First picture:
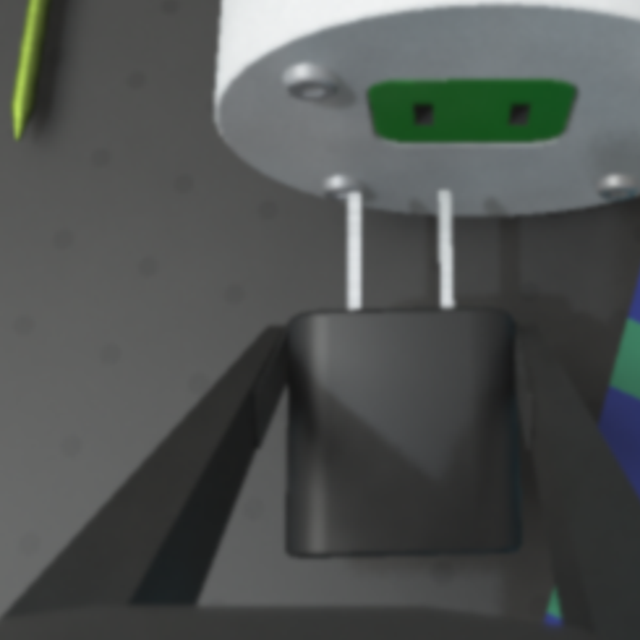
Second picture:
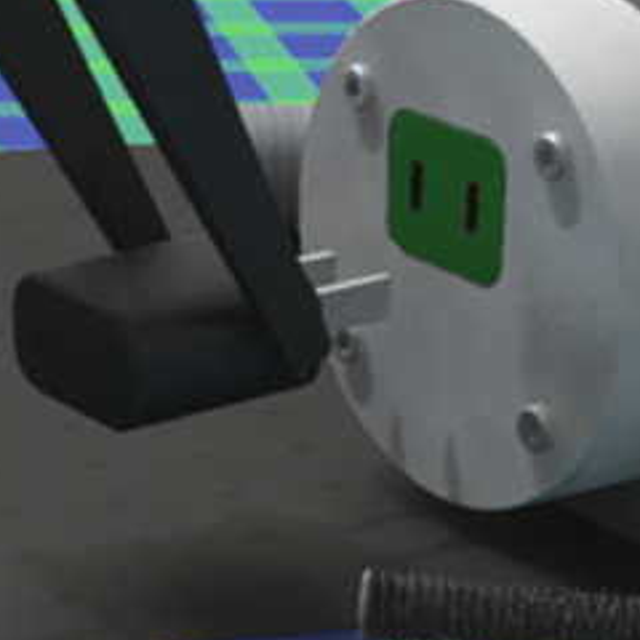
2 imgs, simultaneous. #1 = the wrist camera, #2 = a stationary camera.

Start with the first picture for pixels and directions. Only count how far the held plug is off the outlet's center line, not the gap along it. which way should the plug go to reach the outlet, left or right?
right
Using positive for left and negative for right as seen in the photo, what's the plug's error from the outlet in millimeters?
+9.8 mm
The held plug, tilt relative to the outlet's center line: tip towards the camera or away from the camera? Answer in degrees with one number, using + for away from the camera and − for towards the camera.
-2
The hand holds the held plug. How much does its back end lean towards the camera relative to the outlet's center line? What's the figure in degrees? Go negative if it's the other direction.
-2
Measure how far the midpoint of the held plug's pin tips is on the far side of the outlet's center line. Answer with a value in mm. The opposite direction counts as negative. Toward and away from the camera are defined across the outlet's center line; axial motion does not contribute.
14.6
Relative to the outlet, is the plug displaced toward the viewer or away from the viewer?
Away from the viewer
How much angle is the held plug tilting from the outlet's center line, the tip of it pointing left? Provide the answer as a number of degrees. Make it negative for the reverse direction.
1
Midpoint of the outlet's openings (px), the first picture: (471, 114)
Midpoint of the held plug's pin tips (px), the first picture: (400, 195)
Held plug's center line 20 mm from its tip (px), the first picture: (402, 333)
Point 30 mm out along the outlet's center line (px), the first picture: (474, 338)
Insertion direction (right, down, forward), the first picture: [0.00, -0.95, 0.30]
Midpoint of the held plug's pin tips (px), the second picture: (361, 284)
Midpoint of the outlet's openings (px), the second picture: (444, 197)
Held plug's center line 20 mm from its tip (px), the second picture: (247, 310)
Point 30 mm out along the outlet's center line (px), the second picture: (269, 226)
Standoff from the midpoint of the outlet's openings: 6.3 mm
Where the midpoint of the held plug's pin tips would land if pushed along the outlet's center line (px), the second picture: (396, 277)
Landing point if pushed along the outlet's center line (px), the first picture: (401, 154)
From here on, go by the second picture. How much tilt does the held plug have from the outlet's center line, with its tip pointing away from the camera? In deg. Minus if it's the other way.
0
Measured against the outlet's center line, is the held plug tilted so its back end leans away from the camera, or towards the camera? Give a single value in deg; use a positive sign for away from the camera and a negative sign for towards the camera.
0
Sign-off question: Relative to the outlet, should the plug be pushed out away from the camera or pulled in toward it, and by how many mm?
In toward the camera, 14.4 mm
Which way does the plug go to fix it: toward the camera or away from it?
Toward the camera, 14.4 mm.
